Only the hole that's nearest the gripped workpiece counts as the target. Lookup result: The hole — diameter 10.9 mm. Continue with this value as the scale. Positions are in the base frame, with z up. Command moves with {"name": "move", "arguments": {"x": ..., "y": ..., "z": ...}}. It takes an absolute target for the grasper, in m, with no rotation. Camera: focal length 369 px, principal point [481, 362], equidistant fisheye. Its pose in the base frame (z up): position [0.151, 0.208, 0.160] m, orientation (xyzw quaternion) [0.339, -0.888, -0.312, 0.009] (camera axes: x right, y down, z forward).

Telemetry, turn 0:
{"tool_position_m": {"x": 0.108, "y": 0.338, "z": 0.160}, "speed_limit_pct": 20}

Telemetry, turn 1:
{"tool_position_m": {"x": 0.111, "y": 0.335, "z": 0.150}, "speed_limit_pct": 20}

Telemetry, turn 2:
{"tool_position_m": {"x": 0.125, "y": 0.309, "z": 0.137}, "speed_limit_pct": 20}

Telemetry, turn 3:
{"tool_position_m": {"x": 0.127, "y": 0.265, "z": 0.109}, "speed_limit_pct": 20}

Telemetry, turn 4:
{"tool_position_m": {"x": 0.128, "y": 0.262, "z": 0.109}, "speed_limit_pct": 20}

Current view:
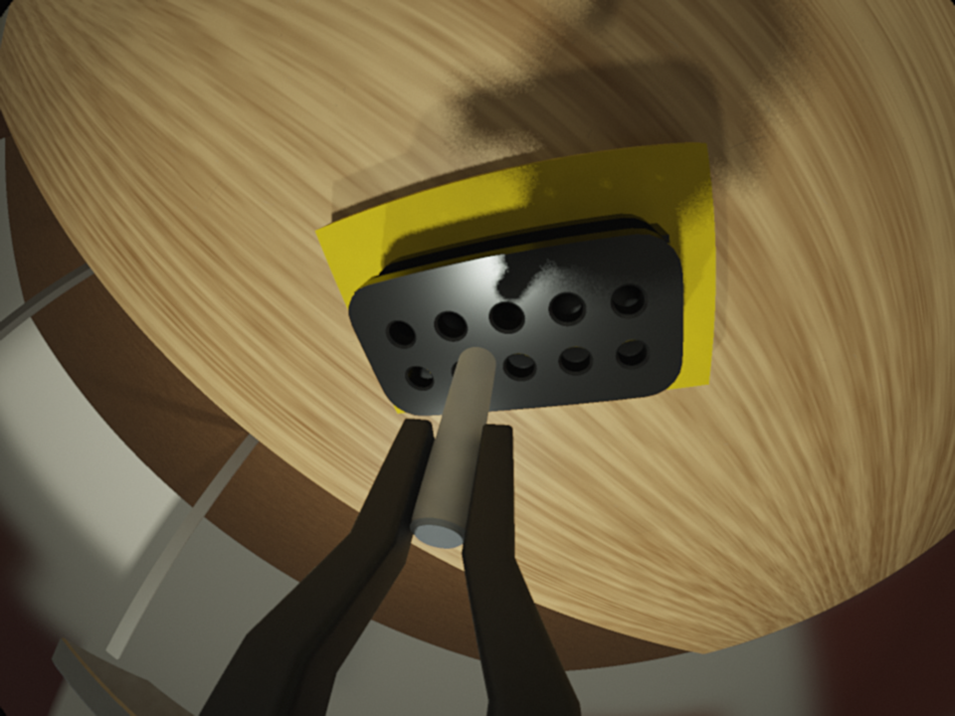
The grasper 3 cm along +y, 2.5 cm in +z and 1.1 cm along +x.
{"name": "move", "arguments": {"x": 0.139, "y": 0.292, "z": 0.134}}

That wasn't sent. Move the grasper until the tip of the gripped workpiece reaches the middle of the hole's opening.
{"name": "move", "arguments": {"x": 0.124, "y": 0.261, "z": 0.080}}

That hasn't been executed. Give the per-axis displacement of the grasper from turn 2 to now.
{"x": 0.003, "y": -0.047, "z": -0.028}
